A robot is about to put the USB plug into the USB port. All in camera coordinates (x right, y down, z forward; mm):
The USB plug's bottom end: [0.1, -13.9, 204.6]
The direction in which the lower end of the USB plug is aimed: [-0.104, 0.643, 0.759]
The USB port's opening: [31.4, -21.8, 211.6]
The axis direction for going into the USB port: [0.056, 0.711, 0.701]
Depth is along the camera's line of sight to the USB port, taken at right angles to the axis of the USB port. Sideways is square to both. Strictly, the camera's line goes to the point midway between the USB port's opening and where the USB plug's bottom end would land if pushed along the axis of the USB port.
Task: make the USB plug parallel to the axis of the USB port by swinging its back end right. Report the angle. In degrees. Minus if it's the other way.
-9

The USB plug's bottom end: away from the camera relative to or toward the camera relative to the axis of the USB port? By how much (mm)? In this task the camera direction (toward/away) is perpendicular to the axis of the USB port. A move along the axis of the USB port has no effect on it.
toward, 12.1 mm

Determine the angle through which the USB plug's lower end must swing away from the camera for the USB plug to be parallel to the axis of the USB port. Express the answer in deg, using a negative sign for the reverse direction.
-5

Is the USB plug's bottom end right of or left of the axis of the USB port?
left
